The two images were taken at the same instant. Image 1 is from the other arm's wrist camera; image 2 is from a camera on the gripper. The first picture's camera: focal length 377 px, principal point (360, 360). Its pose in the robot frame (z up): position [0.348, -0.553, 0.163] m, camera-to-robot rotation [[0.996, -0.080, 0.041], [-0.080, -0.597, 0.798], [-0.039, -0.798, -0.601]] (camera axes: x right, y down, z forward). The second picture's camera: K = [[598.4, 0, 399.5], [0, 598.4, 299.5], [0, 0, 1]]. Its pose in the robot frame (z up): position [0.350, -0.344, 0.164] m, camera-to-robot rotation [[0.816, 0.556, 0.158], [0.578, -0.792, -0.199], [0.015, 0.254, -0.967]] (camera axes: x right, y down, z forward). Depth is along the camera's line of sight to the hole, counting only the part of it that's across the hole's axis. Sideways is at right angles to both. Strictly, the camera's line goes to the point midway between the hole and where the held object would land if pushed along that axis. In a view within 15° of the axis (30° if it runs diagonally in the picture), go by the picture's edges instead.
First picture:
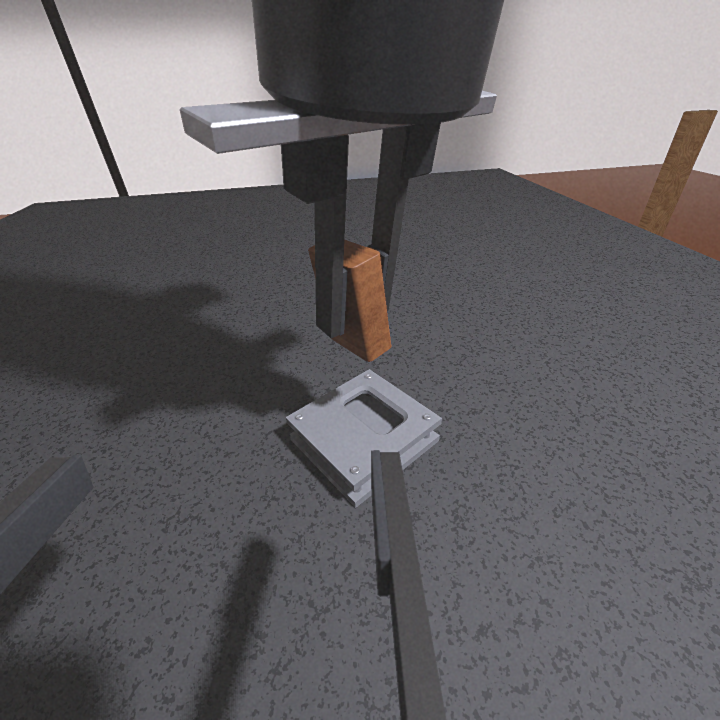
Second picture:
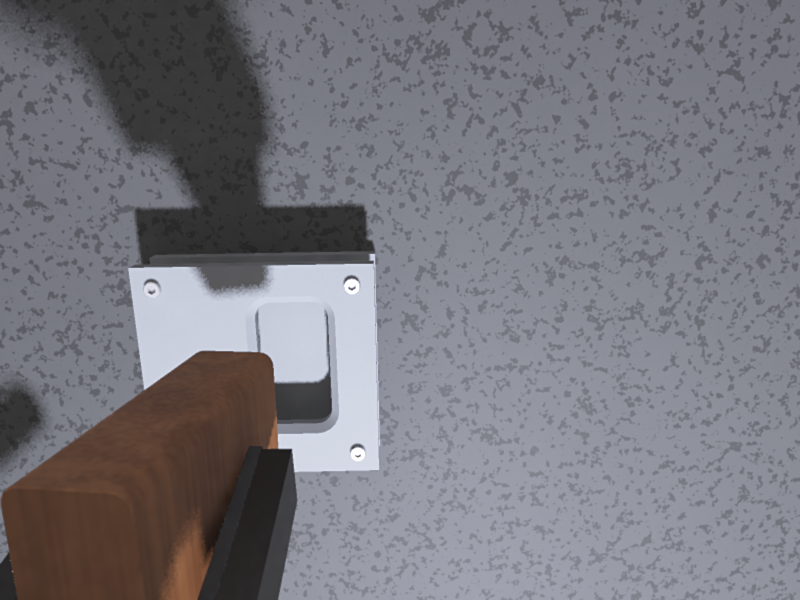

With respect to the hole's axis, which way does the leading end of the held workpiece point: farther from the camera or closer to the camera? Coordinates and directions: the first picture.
Farther
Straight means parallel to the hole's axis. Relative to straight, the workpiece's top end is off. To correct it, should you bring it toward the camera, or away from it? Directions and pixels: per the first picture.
away
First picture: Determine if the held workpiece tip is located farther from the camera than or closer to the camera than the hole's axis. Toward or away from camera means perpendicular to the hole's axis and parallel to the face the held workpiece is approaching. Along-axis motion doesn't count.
Farther
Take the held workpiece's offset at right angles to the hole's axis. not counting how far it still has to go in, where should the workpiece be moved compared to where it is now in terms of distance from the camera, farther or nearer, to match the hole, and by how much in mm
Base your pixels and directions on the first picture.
nearer, 1 mm
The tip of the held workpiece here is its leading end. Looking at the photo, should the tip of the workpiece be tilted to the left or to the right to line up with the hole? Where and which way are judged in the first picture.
To the left.
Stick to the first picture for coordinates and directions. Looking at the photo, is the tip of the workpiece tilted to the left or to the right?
To the right.
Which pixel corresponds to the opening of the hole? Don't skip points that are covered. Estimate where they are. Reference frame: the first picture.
(372, 408)
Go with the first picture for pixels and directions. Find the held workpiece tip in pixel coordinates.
(359, 341)
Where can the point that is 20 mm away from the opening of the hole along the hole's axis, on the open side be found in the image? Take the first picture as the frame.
(372, 380)
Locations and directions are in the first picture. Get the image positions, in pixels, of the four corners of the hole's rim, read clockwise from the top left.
(340, 400), (365, 385), (407, 416), (381, 434)
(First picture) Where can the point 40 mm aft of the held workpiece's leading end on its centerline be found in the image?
(345, 266)
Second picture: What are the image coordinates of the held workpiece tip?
(237, 428)
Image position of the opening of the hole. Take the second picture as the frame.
(293, 367)
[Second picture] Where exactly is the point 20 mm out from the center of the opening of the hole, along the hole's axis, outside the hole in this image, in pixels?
(279, 399)
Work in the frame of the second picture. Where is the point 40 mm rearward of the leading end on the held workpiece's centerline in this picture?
(116, 570)
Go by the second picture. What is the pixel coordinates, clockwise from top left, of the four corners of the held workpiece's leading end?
(191, 349), (273, 351), (282, 503), (205, 499)
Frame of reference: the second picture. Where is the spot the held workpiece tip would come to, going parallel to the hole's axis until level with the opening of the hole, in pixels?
(279, 351)
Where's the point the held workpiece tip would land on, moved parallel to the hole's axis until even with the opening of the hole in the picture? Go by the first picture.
(363, 406)
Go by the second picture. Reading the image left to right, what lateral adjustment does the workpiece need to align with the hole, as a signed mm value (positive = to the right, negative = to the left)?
+5 mm
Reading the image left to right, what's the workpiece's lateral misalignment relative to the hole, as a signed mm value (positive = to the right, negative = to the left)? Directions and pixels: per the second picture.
-5 mm
